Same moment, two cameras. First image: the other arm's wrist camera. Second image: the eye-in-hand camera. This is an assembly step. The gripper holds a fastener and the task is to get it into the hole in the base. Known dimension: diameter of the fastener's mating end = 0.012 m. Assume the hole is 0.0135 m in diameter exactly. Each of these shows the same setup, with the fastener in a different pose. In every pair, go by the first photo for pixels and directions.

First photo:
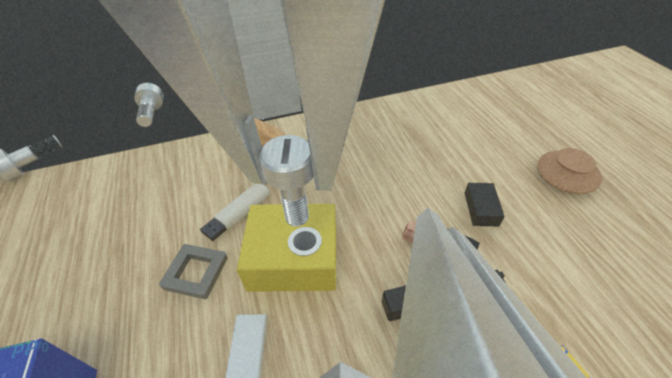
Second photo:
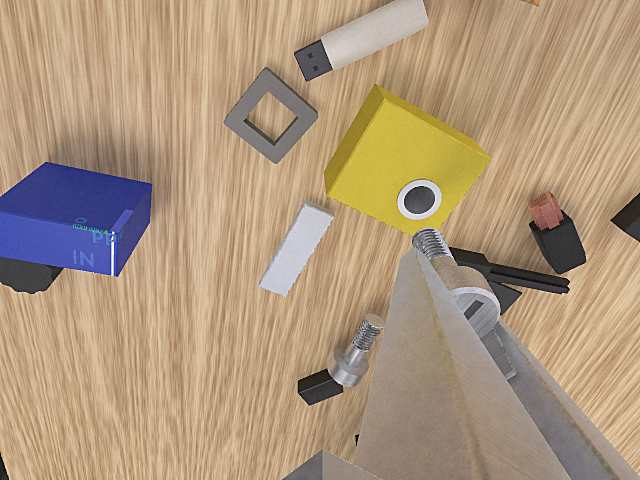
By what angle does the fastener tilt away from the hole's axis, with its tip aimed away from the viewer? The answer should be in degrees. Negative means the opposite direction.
0
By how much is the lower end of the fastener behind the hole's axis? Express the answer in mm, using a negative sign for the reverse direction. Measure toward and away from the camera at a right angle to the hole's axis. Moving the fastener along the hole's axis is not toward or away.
-3.9
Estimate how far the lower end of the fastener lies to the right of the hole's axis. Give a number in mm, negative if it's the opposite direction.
-1.9
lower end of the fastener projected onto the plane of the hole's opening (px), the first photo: [302, 246]

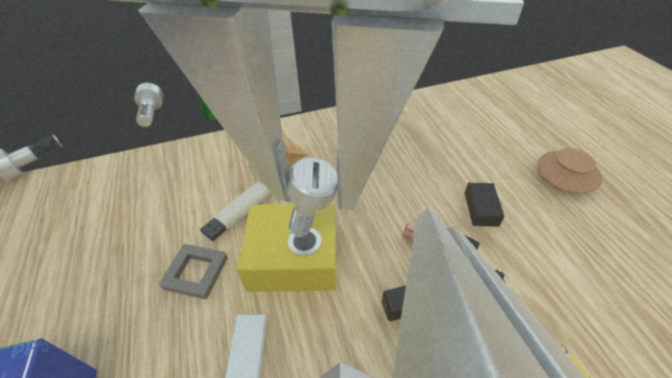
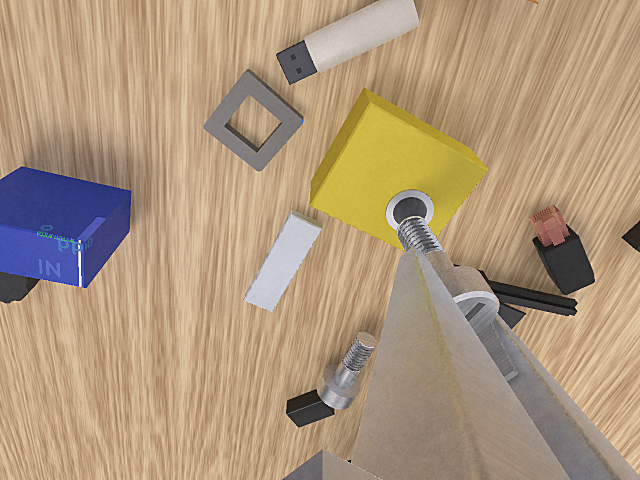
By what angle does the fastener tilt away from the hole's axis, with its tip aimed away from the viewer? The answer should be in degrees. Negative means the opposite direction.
+6
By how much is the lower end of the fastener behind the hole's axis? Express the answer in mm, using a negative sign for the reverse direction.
-0.3
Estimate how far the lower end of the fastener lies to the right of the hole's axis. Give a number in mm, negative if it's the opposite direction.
-1.9
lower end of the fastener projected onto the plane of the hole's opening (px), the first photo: [301, 241]

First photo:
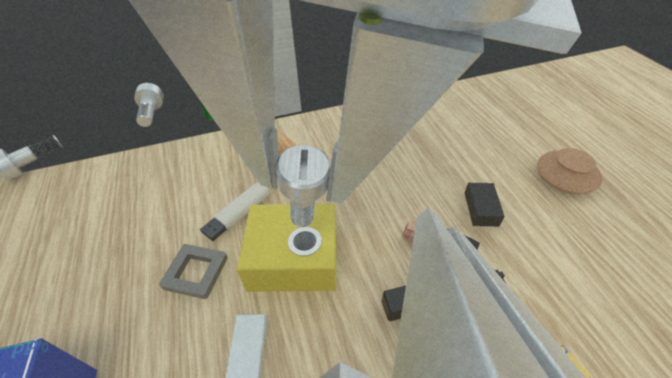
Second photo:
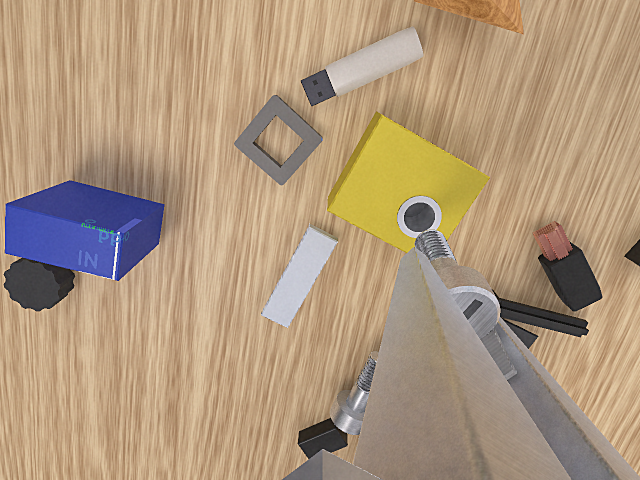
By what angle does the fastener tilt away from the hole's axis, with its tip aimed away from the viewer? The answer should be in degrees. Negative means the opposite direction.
+10
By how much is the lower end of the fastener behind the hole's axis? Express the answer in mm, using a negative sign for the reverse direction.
-2.5
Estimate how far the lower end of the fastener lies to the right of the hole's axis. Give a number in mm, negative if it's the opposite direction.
+0.5
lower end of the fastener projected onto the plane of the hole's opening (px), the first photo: [306, 244]

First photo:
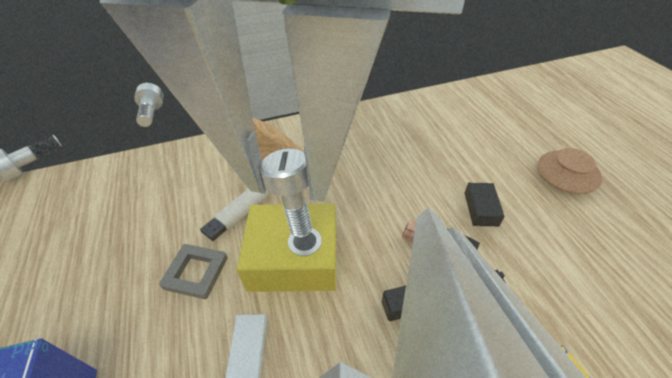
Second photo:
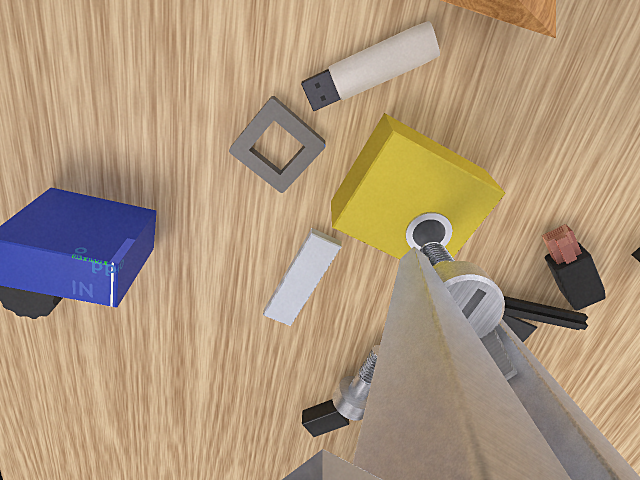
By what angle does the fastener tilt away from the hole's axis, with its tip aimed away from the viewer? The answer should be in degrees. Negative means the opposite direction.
-10
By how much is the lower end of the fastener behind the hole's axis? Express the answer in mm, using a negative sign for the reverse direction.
-2.2
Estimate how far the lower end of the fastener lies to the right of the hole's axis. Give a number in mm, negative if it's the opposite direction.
-0.8
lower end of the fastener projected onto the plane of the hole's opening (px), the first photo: [303, 244]

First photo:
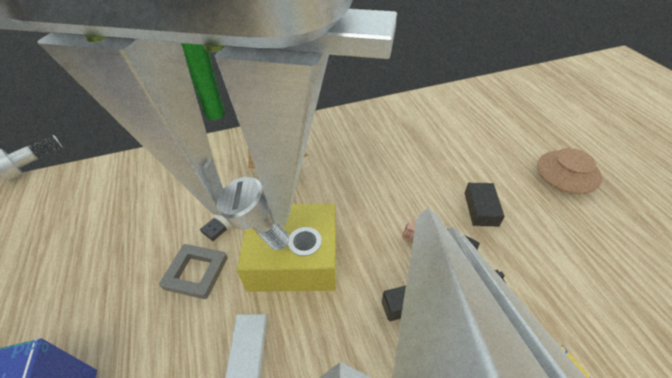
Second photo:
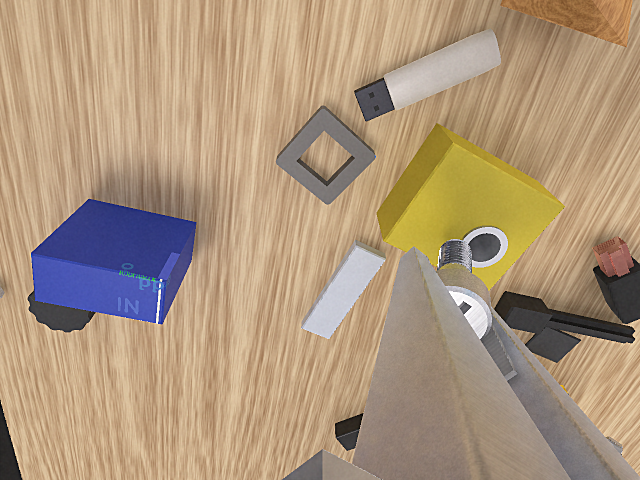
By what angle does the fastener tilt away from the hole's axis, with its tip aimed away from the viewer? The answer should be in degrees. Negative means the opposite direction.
+1
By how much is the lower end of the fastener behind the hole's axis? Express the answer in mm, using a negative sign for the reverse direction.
-1.2
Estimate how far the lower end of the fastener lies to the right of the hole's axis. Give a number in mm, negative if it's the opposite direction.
-13.5
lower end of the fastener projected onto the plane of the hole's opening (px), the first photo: [281, 247]

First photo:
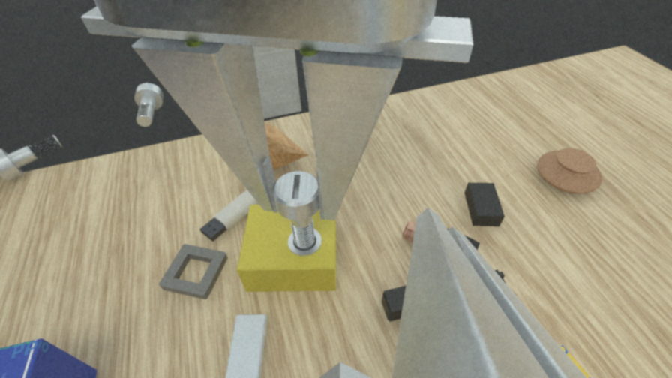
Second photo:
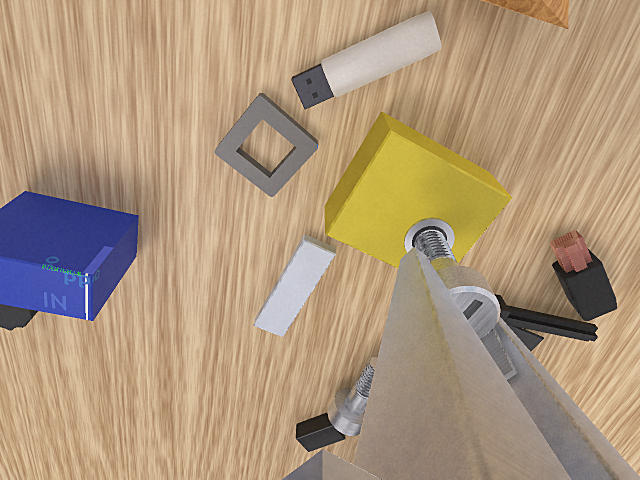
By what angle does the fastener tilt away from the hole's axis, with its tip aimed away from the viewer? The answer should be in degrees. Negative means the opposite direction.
0
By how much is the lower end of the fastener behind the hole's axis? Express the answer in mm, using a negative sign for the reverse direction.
0.0
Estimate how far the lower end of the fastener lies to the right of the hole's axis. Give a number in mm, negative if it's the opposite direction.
0.0
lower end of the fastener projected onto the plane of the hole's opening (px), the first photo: [304, 240]
